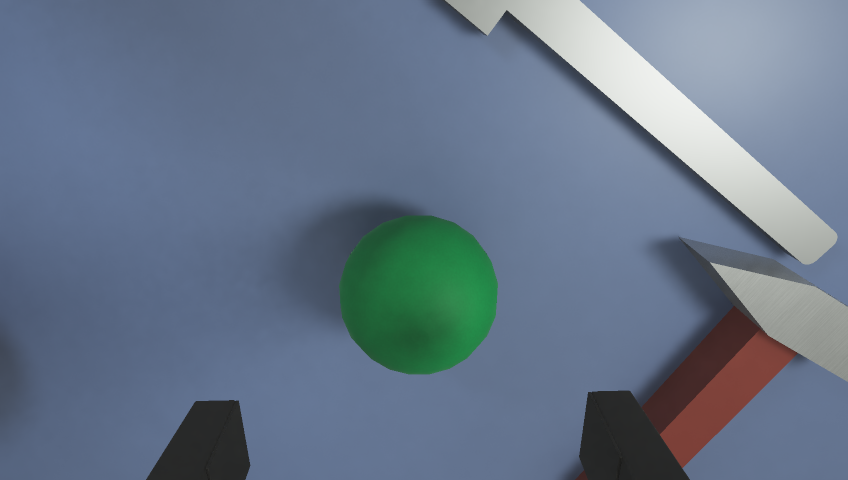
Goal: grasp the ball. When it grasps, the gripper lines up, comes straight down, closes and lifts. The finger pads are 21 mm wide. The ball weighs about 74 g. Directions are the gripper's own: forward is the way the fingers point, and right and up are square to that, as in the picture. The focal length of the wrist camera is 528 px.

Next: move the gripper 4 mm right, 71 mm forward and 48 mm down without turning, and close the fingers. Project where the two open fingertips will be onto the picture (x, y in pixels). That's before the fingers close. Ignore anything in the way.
[320, 398] and [526, 393]

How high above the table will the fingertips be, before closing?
41 mm

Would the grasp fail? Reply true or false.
true
